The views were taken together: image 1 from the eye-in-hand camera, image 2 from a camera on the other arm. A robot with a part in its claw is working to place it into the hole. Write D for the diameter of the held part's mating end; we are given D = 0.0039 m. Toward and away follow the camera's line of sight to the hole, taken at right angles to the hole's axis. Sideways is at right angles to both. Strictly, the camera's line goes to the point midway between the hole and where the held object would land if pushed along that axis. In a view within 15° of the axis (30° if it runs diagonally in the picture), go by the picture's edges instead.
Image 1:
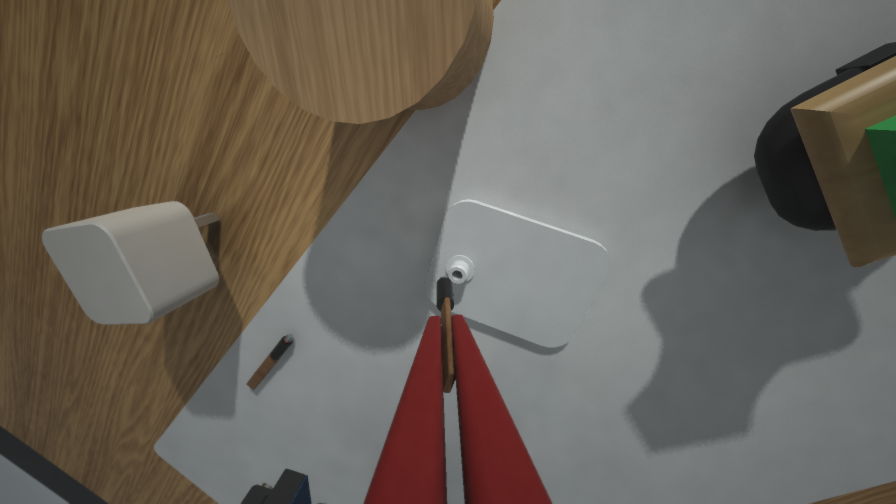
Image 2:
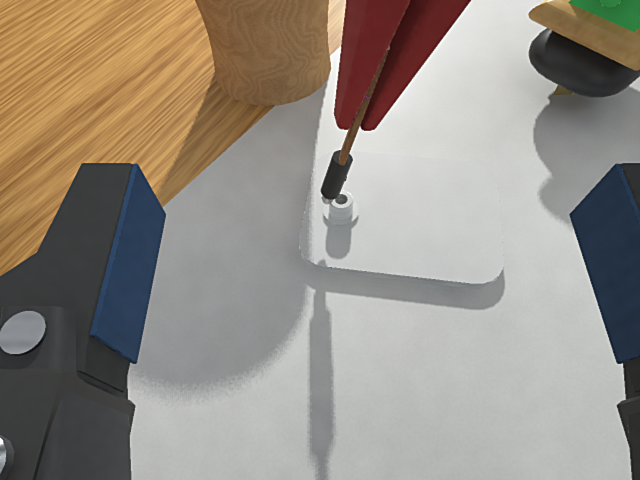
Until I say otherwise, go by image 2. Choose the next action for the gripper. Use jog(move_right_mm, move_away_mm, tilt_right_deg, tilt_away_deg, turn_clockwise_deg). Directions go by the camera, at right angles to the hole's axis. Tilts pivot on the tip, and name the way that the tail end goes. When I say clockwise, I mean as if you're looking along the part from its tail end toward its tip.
jog(4.9, 2.0, -15, -2, 0)
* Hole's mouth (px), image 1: (457, 275)
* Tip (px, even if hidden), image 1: (444, 278)
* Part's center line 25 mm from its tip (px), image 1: (445, 312)
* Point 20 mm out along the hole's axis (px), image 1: (445, 300)
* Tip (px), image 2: (326, 201)
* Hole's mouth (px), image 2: (341, 199)
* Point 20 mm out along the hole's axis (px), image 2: (341, 157)
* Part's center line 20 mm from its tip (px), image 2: (342, 158)
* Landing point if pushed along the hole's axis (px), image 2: (326, 204)
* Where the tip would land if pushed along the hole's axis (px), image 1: (444, 277)
